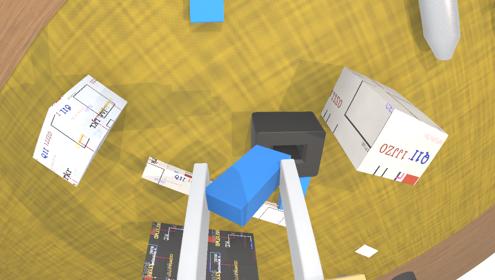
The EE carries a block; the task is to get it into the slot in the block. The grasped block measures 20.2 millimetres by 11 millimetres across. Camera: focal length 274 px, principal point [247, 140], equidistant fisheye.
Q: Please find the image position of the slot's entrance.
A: [288, 154]
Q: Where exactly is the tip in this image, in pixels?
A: [273, 158]
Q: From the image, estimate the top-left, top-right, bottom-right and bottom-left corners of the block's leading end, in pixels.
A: [258, 145], [290, 155], [288, 170], [258, 160]
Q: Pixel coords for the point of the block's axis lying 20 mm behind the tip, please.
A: [253, 177]
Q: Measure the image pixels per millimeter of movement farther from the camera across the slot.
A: 1.2
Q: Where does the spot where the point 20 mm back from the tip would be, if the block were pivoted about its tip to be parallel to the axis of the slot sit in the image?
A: [279, 182]
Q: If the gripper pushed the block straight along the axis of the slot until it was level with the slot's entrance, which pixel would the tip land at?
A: [264, 126]
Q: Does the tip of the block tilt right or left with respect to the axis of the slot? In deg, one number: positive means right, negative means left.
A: 34
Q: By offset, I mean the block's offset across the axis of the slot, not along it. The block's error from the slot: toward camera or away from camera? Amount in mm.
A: Toward camera, 27.2 mm.
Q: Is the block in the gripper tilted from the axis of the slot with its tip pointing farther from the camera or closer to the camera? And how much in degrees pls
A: 15° farther
